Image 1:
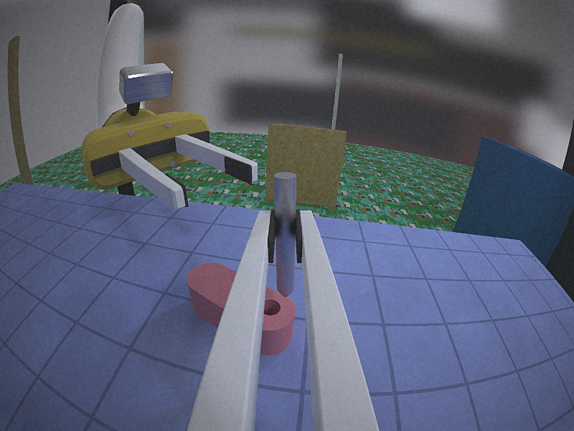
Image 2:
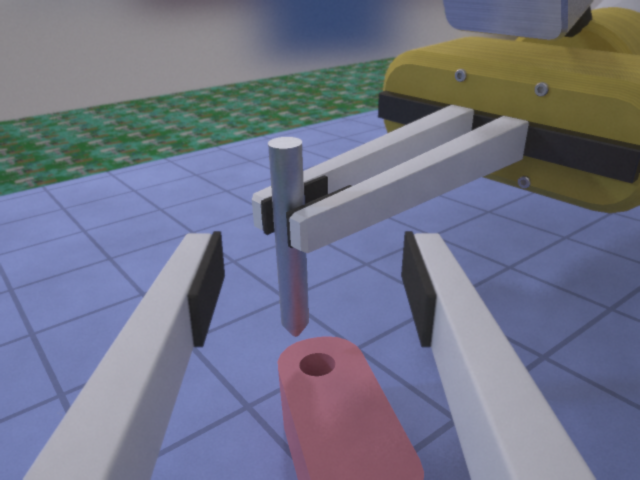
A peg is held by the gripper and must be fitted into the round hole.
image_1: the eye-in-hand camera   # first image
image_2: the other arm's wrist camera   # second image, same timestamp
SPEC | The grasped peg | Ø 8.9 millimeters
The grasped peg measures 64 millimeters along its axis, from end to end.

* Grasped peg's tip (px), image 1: (285, 295)
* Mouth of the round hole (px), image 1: (269, 307)
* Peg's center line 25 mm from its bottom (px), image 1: (285, 256)
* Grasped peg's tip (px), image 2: (295, 334)
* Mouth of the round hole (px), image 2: (317, 364)
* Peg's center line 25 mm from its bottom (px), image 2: (292, 268)
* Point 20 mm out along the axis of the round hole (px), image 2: (314, 311)
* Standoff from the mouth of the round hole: 8.5 mm
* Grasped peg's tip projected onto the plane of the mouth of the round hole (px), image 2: (297, 355)
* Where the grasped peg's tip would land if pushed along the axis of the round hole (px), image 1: (284, 306)
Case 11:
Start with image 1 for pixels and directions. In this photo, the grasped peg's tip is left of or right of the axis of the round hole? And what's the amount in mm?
7.9 mm right
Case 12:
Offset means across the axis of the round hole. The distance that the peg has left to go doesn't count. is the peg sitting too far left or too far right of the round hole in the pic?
too far right
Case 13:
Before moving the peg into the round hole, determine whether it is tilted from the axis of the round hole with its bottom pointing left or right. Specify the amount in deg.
4 deg right
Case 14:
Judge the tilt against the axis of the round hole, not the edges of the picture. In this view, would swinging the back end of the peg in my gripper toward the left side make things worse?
Yes
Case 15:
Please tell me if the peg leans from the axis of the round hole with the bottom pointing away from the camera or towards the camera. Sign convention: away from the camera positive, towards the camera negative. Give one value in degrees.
-2
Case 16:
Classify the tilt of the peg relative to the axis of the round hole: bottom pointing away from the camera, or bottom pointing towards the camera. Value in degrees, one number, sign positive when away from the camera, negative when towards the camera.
-2
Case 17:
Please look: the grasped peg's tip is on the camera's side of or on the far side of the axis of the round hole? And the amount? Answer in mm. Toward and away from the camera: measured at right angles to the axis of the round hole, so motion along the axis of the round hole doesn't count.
1.5 mm to the far side
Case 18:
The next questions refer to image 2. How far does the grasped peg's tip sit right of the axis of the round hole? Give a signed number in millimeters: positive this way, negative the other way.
-6.1
